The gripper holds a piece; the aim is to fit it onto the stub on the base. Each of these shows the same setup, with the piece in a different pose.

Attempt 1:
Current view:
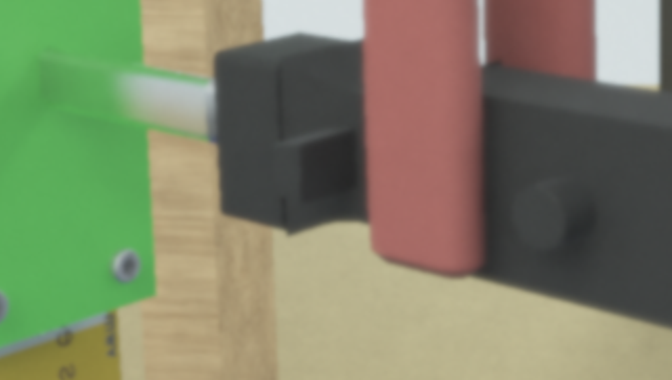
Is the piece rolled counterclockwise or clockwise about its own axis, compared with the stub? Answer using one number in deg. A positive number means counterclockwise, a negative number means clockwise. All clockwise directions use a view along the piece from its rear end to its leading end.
0

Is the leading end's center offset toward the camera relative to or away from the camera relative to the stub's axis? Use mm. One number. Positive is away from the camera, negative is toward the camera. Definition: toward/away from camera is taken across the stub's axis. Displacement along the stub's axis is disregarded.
+0.1
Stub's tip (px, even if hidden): (220,112)
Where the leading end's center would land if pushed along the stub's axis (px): (220,114)
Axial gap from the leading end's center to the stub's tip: 6.4 mm

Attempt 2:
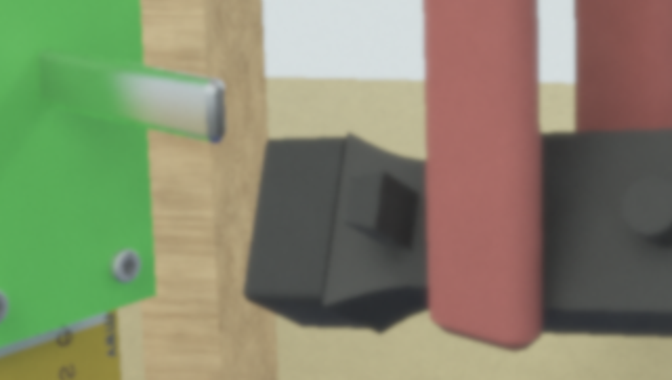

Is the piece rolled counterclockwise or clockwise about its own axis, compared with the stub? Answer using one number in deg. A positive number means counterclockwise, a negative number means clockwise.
-30

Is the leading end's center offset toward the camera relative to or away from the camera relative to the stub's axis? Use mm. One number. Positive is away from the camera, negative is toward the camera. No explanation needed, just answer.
+6.1
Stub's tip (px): (220,112)
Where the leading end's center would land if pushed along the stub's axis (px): (235,221)
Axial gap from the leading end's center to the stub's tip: 7.8 mm

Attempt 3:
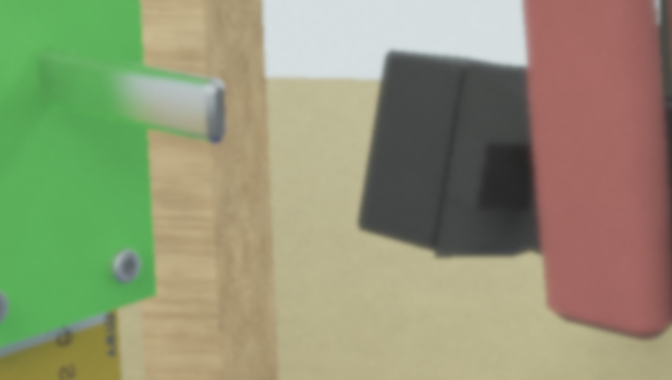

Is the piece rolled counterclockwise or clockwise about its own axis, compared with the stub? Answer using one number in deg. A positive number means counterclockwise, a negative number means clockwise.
-14

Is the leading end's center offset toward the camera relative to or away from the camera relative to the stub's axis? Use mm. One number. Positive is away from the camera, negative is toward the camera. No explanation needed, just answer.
-0.7
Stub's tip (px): (220,112)
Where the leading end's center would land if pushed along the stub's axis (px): (217,102)
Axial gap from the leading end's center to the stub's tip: 28.6 mm

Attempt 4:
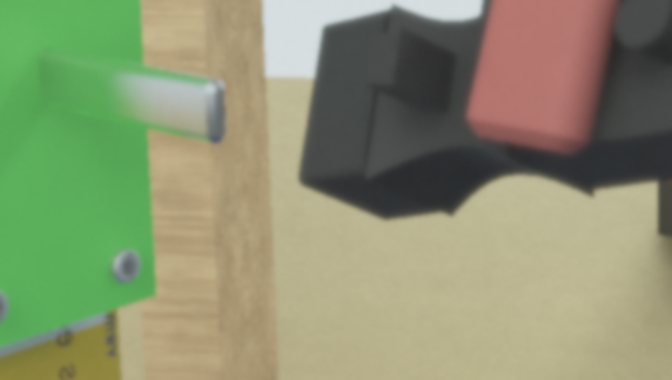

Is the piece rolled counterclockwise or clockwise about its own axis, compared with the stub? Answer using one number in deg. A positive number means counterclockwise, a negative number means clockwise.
-30

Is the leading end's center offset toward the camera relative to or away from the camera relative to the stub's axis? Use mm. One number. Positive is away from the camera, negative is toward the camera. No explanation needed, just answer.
+4.1
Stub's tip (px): (220,112)
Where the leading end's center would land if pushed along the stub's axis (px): (249,102)
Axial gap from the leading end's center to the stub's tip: 16.0 mm

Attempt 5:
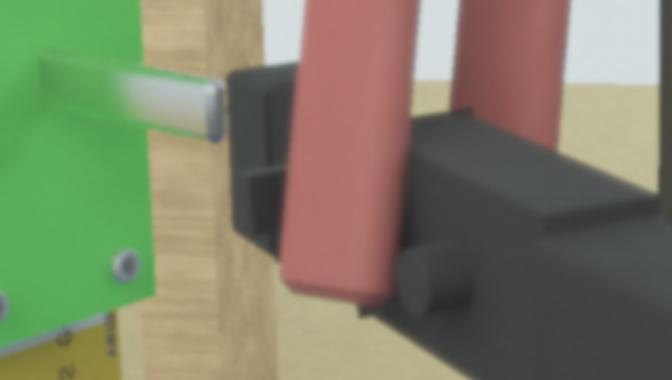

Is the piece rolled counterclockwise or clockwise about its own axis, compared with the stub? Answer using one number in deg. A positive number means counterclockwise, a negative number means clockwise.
0

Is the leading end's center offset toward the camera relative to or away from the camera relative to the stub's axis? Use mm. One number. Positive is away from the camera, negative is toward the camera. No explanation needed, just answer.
+0.7
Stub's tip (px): (220,112)
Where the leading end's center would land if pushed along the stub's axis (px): (221,130)
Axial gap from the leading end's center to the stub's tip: 10.2 mm

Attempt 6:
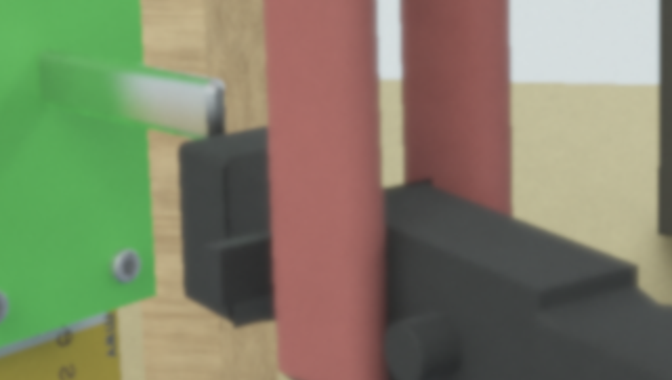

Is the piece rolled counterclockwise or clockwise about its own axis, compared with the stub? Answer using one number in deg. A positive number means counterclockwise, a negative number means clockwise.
0

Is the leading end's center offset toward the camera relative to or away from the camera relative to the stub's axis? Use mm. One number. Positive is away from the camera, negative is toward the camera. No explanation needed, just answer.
+3.6
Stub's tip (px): (220,112)
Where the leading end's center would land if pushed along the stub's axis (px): (222,207)
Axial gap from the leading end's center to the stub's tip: 1.7 mm

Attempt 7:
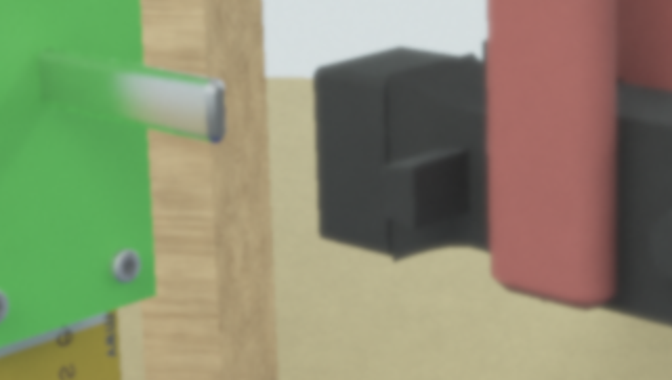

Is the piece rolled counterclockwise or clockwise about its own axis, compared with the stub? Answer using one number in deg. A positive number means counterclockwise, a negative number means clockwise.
0

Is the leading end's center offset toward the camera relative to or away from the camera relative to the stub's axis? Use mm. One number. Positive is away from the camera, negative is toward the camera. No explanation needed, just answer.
0.0
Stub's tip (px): (220,112)
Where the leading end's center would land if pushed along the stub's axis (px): (220,112)
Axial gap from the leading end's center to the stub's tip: 21.0 mm
